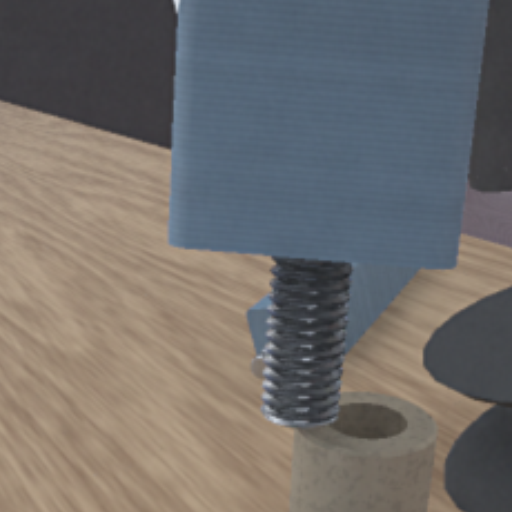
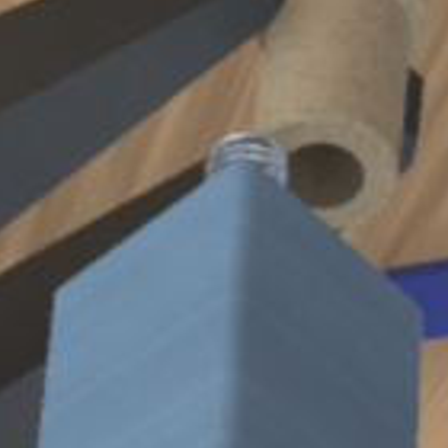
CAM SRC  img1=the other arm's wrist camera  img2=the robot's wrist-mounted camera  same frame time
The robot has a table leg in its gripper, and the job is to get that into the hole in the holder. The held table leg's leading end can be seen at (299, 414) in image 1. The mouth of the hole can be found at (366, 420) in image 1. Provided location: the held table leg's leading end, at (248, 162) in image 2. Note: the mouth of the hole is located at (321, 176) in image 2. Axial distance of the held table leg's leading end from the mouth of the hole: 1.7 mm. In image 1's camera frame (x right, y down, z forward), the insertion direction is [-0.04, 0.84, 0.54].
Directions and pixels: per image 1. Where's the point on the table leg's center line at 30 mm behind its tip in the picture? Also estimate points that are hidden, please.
(326, 99)
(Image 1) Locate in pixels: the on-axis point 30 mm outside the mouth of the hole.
(395, 119)
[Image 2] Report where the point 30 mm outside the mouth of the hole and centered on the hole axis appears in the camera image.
(291, 415)
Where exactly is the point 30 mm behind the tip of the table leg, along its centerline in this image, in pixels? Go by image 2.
(230, 397)
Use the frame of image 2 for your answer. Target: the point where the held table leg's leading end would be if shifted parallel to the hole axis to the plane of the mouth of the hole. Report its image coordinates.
(249, 150)
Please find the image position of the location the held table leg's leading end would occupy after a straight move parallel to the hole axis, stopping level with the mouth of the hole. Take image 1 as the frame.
(298, 429)
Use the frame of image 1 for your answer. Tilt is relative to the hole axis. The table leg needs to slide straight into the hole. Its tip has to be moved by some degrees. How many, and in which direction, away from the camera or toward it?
3.7 degrees, away from the camera.
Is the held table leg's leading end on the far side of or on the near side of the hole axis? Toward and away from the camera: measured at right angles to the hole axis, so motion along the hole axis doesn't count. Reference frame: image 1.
near side
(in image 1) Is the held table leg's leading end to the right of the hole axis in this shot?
no
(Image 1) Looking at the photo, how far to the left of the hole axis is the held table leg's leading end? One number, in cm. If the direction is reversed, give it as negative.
+0.68
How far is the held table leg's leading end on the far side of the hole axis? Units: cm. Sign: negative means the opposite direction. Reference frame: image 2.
-0.22
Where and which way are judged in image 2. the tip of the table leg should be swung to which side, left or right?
right
